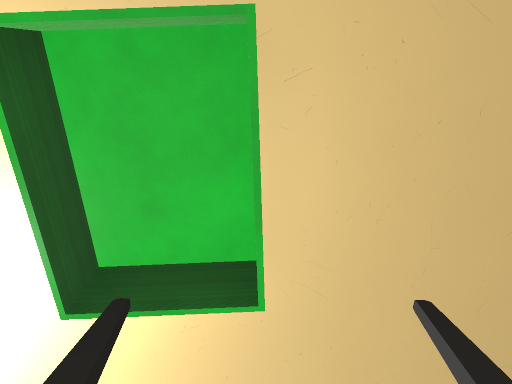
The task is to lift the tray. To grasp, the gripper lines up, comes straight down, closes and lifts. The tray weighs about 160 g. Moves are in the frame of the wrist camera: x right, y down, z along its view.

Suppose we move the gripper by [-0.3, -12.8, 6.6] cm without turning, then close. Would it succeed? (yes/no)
no

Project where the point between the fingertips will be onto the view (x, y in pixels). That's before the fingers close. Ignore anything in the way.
[261, 26]

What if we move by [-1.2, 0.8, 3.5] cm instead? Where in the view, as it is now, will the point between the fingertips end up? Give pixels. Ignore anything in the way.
[243, 295]

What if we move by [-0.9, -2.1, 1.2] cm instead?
[248, 238]

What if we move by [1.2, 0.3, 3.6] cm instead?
[295, 284]

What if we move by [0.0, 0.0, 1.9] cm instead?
[271, 287]

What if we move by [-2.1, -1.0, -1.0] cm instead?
[209, 281]

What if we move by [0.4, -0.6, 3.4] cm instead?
[279, 266]

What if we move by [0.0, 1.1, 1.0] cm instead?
[272, 323]

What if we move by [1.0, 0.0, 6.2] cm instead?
[286, 264]
